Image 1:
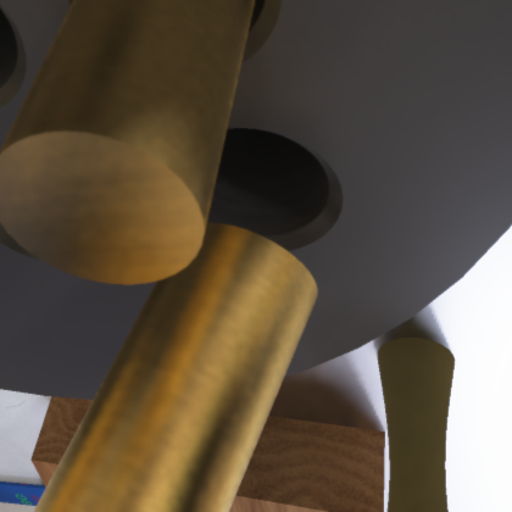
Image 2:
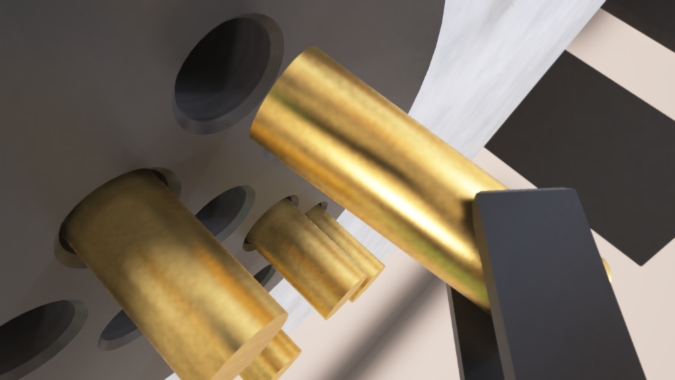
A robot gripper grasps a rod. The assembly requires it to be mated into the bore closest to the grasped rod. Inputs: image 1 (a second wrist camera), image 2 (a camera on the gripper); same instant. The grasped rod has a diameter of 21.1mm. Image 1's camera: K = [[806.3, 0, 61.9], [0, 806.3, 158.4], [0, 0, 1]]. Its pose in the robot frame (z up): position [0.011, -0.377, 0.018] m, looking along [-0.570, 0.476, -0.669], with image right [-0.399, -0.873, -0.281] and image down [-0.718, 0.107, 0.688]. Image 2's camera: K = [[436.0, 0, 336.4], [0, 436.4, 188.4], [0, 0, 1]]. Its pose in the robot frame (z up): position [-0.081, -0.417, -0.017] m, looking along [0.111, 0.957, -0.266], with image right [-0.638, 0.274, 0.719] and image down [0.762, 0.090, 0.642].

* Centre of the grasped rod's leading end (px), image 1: (246, 269)
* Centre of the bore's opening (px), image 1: (247, 194)
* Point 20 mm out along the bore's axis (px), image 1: (228, 300)
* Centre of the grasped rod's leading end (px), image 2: (284, 94)
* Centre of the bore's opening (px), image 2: (232, 78)
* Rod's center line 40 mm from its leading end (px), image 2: (455, 219)
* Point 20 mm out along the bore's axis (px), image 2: (303, 140)
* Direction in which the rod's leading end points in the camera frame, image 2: [-0.81, -0.59, 0.00]
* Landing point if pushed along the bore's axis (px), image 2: (245, 61)
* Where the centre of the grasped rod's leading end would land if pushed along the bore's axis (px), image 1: (255, 213)
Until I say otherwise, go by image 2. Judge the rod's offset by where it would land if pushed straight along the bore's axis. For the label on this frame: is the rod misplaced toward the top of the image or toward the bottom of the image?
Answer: Top
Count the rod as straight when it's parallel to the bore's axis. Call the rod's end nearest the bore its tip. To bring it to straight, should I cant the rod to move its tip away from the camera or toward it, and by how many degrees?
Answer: Tip away from the camera, 16°
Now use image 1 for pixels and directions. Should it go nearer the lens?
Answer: Yes
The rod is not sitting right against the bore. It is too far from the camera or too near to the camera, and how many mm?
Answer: Too far from the camera, by 3.9 mm.
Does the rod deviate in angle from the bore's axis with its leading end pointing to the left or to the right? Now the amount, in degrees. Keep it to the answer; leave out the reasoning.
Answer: Right, 14°
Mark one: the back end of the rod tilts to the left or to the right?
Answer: left
